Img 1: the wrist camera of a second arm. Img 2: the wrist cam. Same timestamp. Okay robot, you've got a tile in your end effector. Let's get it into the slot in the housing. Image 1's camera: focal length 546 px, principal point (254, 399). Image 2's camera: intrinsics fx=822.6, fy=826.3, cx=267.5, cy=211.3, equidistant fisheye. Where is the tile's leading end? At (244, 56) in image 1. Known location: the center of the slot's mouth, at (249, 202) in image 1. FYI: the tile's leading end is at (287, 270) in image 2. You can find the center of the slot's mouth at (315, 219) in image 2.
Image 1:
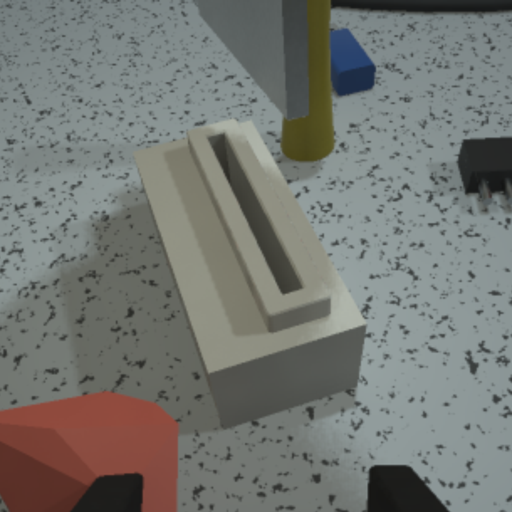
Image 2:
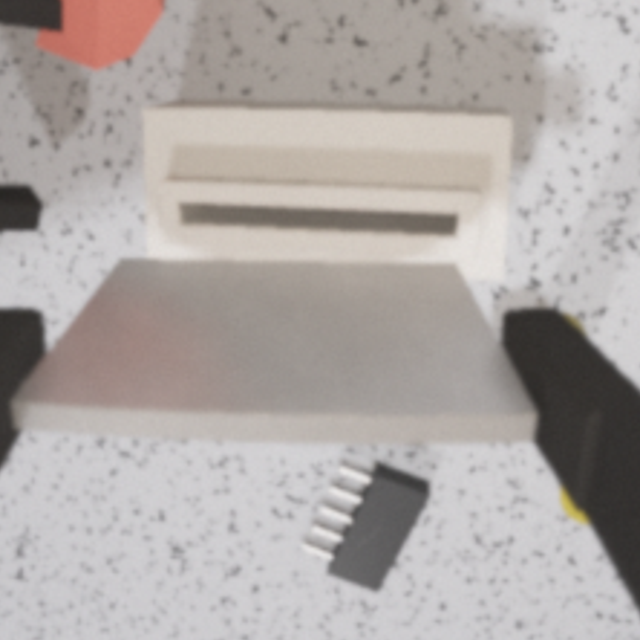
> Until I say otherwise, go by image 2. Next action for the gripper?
Swing the tile's tail end 8.2° left, pivoting on its leading end. Move the tile 2.2 mm up in the image. Then push it straight in.
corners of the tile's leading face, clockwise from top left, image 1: (199, 15), (214, 12), (309, 115), (287, 121)
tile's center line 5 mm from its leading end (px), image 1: (241, 29)
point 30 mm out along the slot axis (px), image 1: (237, 91)
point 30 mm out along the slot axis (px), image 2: (293, 250)
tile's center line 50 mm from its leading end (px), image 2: (275, 381)
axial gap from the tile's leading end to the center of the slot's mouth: 36.8 mm
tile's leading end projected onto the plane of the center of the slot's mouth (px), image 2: (314, 228)
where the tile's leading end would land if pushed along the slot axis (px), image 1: (257, 200)
